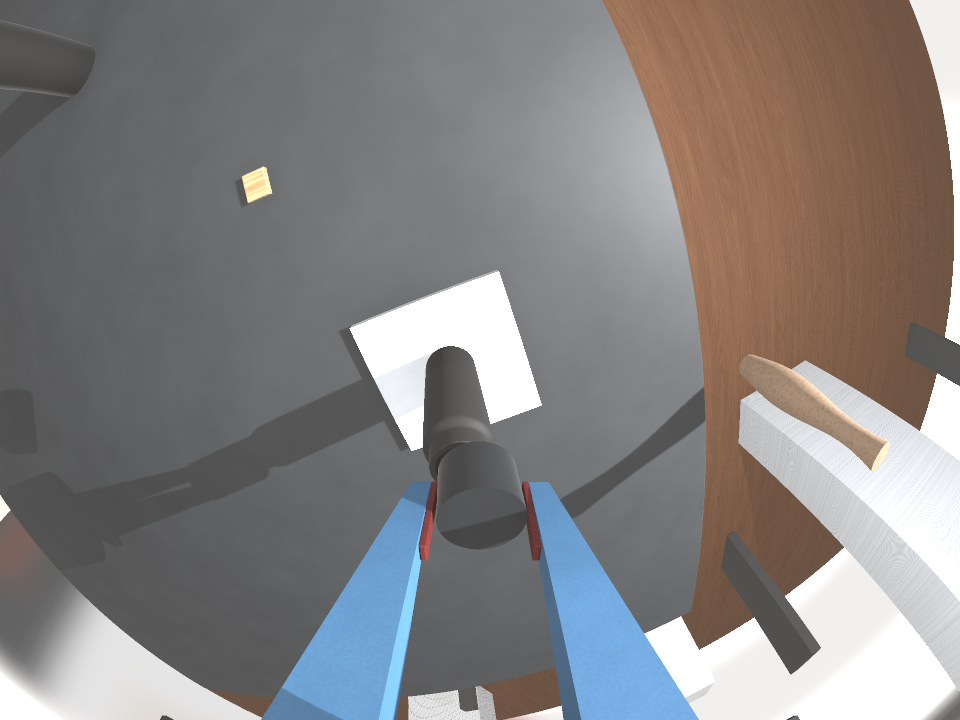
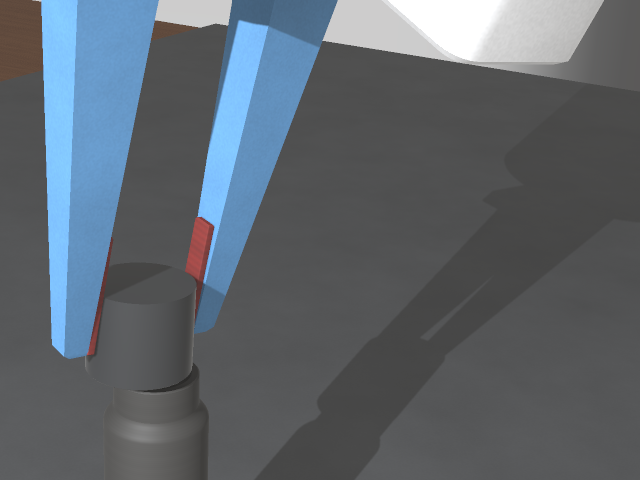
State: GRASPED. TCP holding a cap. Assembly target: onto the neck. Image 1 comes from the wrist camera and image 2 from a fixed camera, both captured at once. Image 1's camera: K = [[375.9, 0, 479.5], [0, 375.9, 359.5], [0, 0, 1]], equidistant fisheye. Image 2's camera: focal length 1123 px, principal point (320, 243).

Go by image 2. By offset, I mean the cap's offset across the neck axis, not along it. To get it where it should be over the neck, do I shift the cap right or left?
right

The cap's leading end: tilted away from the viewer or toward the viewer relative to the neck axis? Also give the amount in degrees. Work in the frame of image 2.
1 deg toward

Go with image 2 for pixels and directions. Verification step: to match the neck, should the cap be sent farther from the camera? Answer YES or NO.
YES

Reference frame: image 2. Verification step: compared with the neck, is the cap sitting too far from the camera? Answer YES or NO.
NO

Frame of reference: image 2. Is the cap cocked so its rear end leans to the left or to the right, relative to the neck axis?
Right

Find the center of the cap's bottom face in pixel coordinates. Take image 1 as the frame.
(477, 472)

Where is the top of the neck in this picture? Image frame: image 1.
(461, 467)

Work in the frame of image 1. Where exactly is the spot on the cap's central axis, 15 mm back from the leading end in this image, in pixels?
(480, 499)

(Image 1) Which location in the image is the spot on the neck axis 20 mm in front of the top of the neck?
(465, 503)

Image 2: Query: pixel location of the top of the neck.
(156, 371)

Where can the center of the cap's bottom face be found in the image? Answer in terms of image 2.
(139, 366)

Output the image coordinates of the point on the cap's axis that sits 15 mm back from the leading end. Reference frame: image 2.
(140, 316)

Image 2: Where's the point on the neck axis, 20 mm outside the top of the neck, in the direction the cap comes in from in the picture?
(156, 307)

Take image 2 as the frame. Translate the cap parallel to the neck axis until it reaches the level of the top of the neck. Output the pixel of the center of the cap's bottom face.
(139, 377)

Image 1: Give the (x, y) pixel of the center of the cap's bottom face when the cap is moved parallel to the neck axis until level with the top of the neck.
(476, 467)
